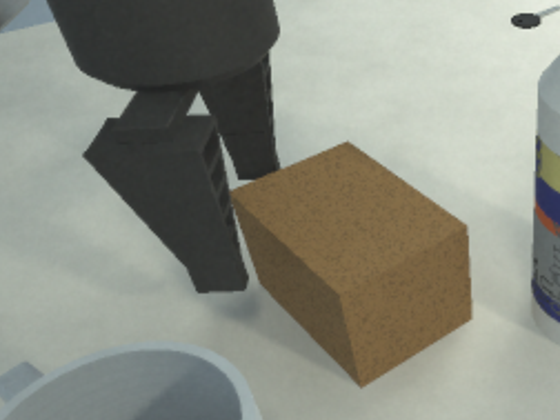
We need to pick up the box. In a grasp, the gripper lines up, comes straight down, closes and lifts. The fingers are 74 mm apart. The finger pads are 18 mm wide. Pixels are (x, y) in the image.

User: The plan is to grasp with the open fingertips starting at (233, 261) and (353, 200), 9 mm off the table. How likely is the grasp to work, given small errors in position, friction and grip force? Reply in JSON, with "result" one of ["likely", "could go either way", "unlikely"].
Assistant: {"result": "unlikely"}
